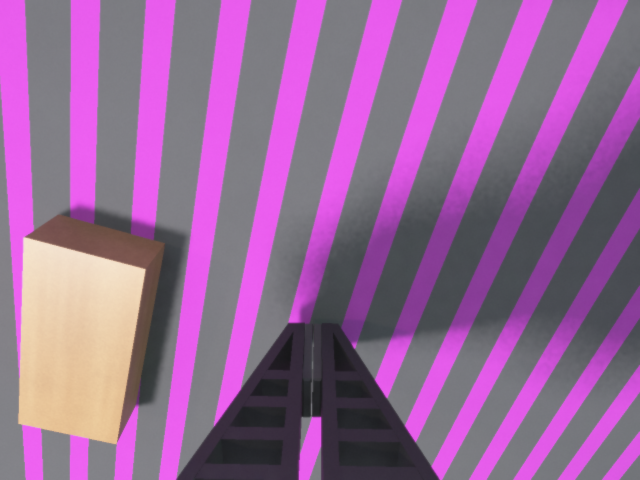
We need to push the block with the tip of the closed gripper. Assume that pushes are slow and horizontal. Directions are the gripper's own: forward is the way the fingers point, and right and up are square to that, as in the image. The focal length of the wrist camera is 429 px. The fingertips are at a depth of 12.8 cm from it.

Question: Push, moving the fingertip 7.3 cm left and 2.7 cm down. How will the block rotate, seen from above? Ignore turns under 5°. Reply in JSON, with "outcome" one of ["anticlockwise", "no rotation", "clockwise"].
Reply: {"outcome": "clockwise"}

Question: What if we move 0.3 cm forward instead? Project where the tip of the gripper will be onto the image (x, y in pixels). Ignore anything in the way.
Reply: (313, 334)

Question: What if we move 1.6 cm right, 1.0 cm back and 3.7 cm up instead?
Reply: (381, 246)

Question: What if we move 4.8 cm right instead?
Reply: (473, 344)
